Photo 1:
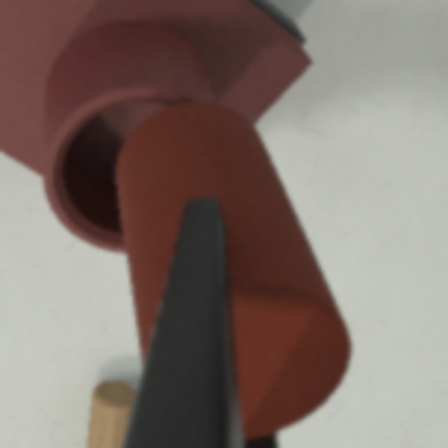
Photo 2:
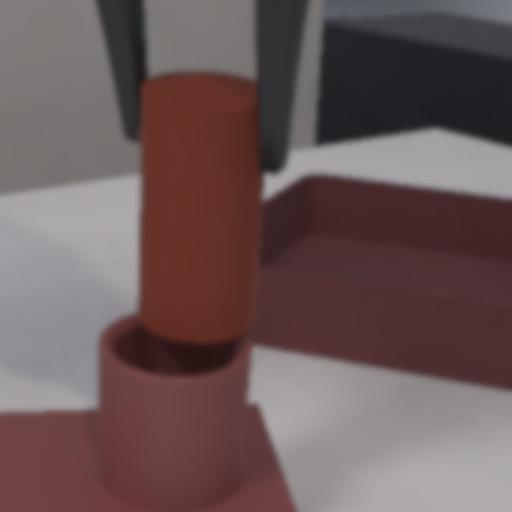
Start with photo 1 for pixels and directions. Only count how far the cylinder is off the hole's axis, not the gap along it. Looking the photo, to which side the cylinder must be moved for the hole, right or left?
Left
